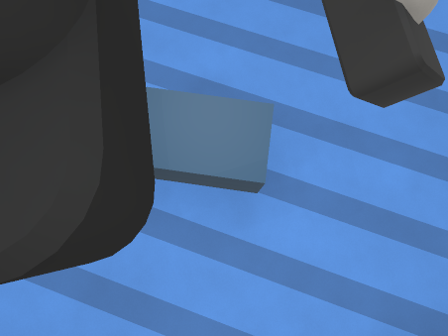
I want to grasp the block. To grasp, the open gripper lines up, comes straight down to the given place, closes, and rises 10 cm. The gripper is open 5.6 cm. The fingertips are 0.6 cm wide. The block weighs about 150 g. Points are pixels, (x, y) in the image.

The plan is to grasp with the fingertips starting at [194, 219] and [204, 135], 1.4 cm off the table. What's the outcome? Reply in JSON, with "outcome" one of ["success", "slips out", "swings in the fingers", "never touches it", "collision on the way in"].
{"outcome": "collision on the way in"}
